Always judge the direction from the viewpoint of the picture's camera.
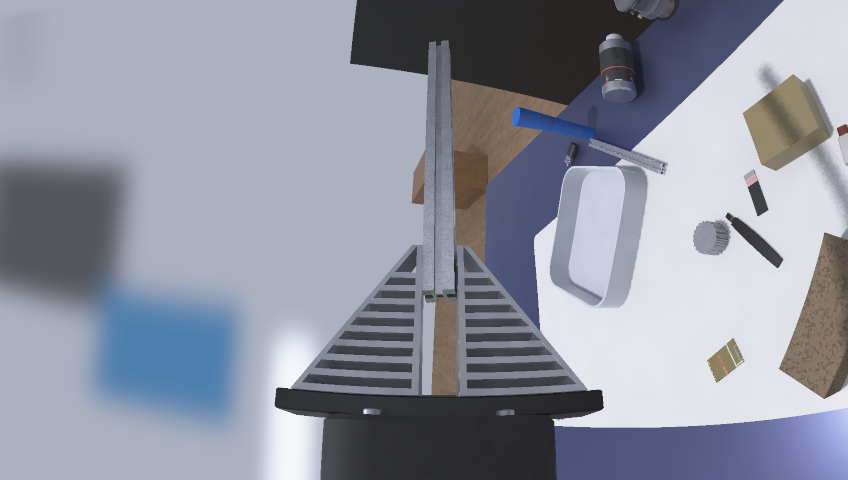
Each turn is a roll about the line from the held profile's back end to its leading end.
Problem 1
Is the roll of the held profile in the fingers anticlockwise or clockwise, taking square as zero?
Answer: Anticlockwise
